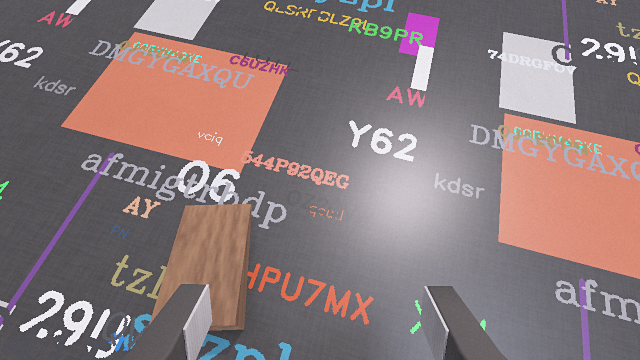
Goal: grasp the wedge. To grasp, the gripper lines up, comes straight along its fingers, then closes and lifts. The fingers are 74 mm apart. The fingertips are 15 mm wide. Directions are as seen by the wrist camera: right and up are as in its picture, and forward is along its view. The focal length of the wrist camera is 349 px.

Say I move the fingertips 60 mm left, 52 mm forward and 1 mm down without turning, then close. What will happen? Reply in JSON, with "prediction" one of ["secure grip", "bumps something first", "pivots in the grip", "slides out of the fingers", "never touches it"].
{"prediction": "secure grip"}

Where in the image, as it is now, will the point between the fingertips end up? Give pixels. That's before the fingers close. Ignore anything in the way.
[196, 268]
